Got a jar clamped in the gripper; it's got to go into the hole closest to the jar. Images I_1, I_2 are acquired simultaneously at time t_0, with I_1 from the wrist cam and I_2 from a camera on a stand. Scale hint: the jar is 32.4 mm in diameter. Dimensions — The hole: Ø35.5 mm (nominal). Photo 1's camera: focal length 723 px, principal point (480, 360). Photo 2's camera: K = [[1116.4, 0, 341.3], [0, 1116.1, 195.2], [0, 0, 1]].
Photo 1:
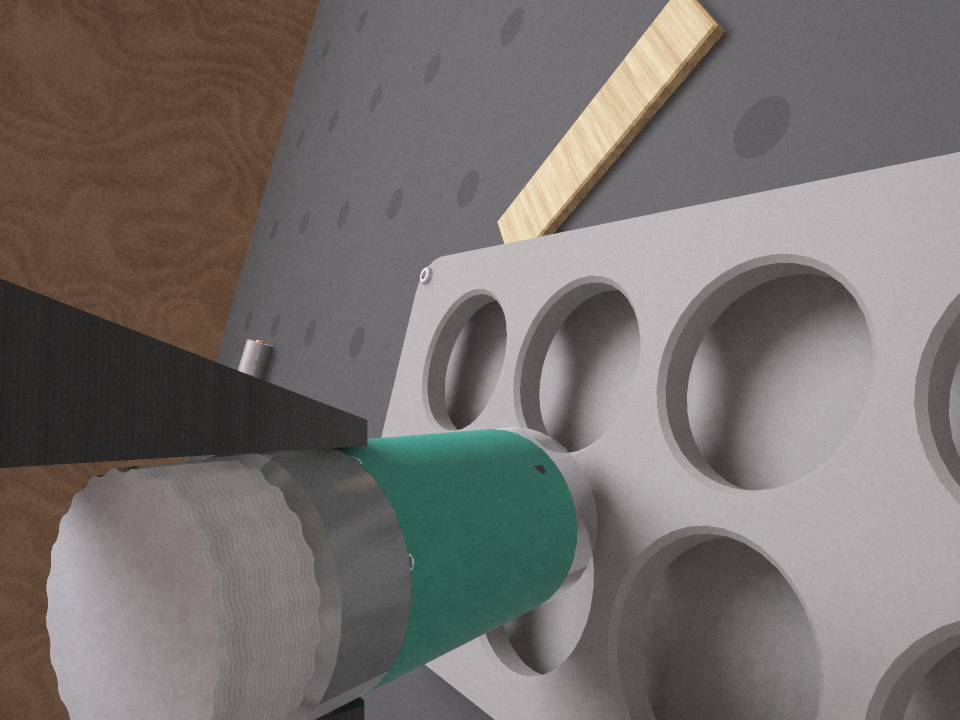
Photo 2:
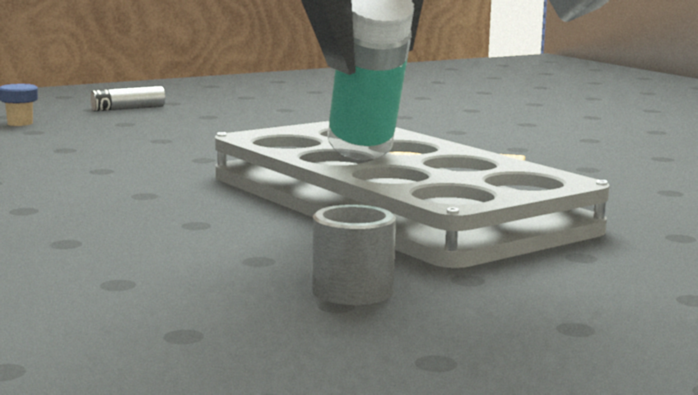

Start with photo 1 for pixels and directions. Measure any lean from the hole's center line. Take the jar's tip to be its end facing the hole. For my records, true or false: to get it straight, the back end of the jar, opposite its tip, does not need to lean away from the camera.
False
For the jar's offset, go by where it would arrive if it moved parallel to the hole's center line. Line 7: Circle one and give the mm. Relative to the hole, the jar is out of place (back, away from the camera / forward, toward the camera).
Forward, toward the camera, 4.8 mm
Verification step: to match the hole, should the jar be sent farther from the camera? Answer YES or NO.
YES
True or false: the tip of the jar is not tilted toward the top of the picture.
False
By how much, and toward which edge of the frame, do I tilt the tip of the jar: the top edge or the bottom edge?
14° toward the bottom edge
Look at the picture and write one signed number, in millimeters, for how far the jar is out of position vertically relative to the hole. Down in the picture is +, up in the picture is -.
-11.8 mm
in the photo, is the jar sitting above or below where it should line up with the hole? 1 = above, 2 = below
1
